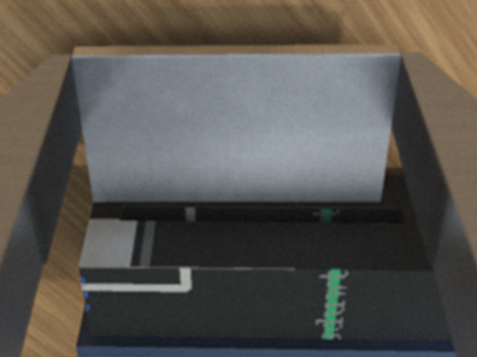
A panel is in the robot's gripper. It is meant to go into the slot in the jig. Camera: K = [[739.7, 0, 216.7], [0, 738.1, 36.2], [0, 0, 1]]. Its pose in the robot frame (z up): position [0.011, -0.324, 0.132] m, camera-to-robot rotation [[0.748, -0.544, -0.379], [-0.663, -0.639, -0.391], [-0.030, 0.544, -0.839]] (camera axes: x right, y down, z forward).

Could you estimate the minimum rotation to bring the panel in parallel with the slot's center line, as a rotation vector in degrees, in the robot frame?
[0, 0, 0]

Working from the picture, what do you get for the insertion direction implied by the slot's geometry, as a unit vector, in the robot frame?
[-0.65, -0.76, 0.00]

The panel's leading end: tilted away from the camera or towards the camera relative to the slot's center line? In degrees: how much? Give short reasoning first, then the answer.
If it were straight, the panel would be seen about 45° from end-on
It's seen about 45° from end-on
Its rear end leans 45 - 45 = 0°
Answer: 0 degrees

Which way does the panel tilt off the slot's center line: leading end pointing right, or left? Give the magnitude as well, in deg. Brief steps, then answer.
Leading end at (236, 196)
30 mm back along its center line: (235, 79)
If it were straight, that would be at (235, 79)
The difference has a component of 0.0 px left
At about 5.41 px/mm, that's 0.0 / 5.41 = 0.0 mm
Its rear end leans asin(0.0 / 30) = 0° that way
Answer: 0 degrees

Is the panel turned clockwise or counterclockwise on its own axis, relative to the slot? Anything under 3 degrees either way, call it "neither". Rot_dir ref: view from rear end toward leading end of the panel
neither

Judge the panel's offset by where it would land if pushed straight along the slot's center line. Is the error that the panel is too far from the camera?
No

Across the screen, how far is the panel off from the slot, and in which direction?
5.4 mm to the left

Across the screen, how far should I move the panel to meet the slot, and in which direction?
5.4 mm to the right

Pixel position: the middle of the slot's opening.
(261, 213)

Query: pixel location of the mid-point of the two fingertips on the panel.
(235, 81)

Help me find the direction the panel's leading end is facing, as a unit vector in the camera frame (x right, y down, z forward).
[0.02, 0.84, 0.54]

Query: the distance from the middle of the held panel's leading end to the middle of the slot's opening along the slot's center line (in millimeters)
6.4

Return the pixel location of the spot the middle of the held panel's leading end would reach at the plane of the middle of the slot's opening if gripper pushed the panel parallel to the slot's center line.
(236, 218)

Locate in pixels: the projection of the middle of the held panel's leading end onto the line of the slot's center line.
(262, 192)
